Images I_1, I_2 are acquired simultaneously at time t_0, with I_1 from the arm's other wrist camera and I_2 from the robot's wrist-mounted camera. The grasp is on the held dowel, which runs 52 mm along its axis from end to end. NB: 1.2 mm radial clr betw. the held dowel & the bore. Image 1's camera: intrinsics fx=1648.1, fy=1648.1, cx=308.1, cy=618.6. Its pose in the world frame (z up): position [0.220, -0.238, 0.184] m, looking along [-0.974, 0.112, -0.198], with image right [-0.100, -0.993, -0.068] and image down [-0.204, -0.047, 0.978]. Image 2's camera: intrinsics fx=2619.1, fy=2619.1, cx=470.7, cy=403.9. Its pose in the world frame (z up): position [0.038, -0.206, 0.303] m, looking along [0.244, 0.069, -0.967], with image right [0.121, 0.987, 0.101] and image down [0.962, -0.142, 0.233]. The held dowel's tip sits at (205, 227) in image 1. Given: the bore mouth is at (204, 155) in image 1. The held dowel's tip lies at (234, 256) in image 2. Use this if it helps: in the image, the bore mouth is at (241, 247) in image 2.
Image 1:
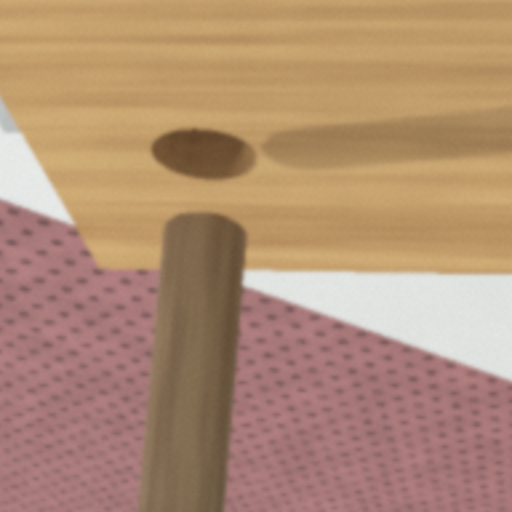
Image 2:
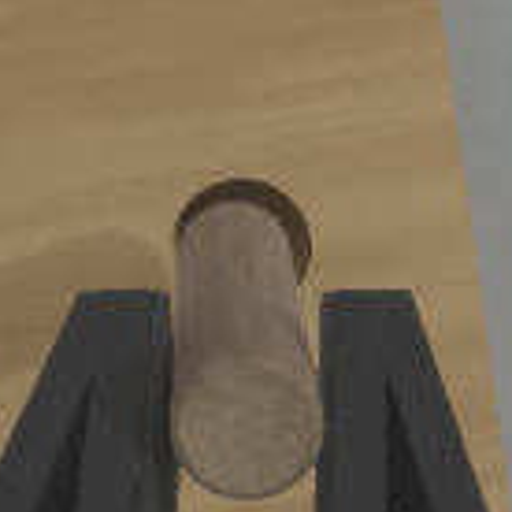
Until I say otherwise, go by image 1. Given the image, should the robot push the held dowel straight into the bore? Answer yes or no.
Yes. It's lined up and straight, so push it straight in.

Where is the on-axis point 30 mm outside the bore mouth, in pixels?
(179, 446)

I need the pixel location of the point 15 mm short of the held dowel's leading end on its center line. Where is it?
(193, 373)

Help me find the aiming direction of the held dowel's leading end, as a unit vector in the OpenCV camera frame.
[0.07, -0.98, 0.20]

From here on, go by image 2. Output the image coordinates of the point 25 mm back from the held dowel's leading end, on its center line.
(239, 326)

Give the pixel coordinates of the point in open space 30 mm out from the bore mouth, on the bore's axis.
(249, 329)

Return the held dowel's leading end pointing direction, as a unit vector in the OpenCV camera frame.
[-0.10, -0.23, 0.97]

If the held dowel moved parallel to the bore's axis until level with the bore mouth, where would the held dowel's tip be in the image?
(232, 239)

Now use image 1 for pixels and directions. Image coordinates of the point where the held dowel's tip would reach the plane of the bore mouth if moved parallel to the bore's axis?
(211, 158)

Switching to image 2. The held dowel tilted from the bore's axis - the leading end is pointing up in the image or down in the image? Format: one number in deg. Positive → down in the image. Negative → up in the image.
0

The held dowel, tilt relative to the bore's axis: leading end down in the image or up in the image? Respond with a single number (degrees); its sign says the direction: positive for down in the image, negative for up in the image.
0
